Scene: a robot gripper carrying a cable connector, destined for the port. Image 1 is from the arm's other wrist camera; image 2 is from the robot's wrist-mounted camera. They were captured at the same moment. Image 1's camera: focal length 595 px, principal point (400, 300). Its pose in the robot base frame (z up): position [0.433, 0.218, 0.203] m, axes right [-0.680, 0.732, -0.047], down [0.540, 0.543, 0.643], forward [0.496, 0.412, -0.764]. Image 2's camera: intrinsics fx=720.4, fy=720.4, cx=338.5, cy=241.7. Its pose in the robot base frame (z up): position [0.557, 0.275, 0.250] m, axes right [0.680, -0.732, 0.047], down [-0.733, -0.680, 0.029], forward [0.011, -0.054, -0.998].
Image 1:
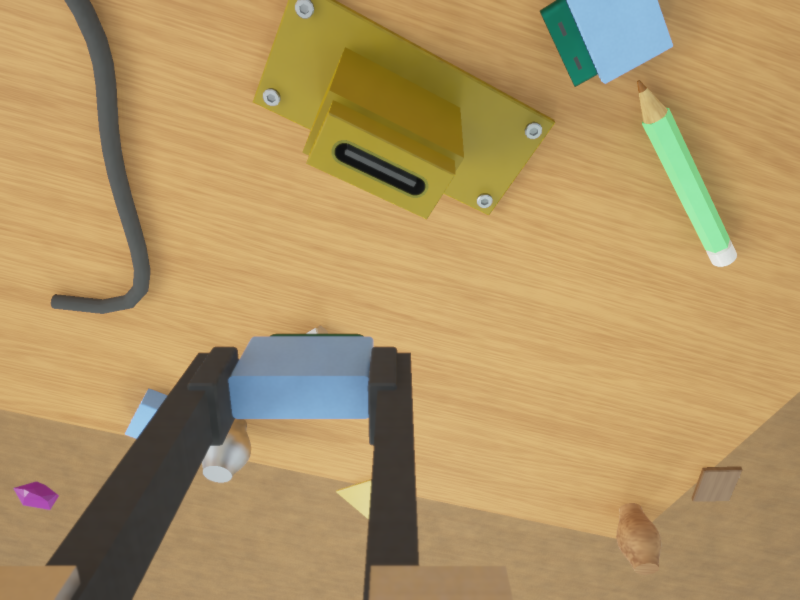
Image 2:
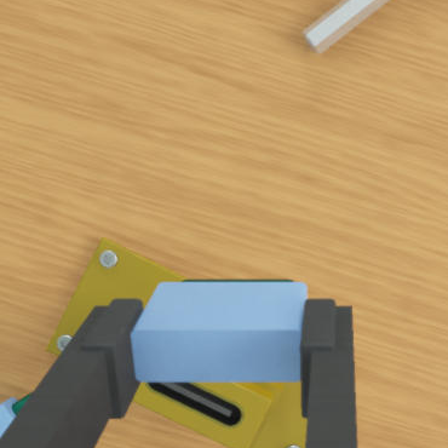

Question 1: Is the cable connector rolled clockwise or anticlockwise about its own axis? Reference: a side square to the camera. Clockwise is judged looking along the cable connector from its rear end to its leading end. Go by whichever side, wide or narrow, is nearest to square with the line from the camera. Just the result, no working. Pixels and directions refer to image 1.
Anticlockwise
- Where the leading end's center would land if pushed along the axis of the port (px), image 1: (334, 263)

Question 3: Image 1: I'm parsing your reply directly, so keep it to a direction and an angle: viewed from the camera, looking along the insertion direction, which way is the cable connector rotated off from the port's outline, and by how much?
counterclockwise 27°

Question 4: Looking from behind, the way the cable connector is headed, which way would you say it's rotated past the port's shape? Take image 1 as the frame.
Counterclockwise.
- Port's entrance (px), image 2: (194, 397)
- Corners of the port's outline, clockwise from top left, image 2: (154, 366), (244, 409), (234, 429), (144, 385)
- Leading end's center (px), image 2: (238, 289)
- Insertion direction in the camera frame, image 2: [-0.05, -0.03, 1.00]
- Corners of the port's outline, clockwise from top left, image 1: (340, 139), (428, 182), (418, 198), (331, 157)
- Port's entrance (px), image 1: (380, 169)
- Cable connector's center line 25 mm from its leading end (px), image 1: (303, 387)
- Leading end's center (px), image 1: (317, 342)
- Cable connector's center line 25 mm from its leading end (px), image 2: (221, 343)

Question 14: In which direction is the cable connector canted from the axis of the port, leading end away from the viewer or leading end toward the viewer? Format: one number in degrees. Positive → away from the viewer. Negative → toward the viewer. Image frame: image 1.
19

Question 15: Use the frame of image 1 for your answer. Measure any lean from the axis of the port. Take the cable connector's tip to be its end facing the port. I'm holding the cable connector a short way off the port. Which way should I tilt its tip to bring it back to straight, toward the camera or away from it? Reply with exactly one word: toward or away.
toward
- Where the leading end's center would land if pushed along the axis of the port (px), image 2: (250, 277)
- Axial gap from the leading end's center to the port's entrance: 36.4 mm

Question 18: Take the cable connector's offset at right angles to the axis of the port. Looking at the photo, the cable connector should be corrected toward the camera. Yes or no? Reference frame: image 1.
Yes

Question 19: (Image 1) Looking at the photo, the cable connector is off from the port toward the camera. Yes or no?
No
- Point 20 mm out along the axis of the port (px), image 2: (182, 417)

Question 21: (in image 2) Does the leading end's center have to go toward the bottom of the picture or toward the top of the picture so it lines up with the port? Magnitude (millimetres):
Down, 33.4 mm

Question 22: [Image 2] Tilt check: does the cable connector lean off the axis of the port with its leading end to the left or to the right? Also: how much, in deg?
Right, 3 degrees

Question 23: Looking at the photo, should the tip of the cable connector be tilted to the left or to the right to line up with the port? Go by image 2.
To the left.
